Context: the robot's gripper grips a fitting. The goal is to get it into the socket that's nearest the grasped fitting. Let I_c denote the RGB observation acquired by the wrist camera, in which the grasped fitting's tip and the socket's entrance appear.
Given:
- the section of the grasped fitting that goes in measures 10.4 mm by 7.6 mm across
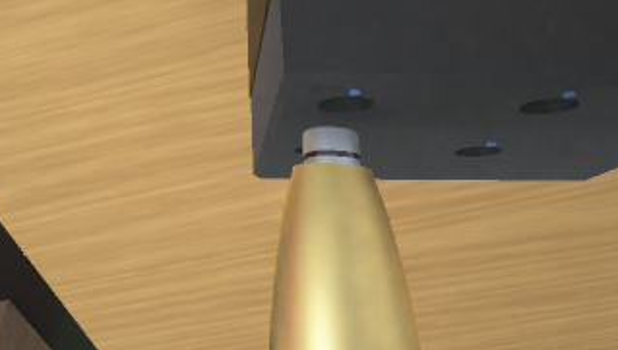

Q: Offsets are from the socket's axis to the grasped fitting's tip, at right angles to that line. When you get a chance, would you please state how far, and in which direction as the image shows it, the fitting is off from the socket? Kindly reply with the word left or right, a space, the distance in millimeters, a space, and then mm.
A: left 3.5 mm
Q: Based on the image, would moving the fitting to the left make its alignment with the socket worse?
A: Yes
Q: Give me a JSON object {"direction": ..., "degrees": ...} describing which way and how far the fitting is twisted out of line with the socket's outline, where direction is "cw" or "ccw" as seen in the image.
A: {"direction": "cw", "degrees": 8.2}
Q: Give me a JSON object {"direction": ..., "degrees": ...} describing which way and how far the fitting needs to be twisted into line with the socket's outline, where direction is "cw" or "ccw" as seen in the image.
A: {"direction": "ccw", "degrees": 8.2}
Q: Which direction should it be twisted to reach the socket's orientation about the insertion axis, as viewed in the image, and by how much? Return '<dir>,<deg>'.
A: counterclockwise,8.2
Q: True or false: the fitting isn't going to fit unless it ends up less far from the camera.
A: True
